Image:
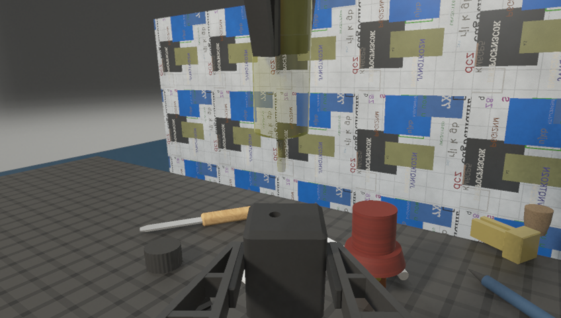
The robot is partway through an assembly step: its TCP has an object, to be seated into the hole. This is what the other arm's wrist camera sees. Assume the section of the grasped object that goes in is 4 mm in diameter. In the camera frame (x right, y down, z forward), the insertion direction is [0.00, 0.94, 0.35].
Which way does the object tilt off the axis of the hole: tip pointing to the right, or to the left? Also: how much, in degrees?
0 degrees

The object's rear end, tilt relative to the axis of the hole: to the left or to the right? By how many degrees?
0 degrees

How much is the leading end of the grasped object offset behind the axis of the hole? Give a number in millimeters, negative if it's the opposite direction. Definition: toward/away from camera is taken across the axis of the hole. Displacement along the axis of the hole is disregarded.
7

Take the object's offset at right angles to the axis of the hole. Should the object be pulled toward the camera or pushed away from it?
pulled

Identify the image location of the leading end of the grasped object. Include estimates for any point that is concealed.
[281, 170]

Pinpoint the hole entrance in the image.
[274, 214]

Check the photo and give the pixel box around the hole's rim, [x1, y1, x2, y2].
[269, 211, 280, 217]

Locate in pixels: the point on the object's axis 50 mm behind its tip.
[281, 37]

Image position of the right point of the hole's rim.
[280, 214]

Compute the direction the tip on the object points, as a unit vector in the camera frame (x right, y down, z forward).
[0.00, 0.94, 0.35]

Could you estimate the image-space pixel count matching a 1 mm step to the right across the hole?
2.5

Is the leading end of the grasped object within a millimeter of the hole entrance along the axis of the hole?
No

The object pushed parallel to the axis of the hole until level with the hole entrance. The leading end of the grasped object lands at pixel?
[281, 206]
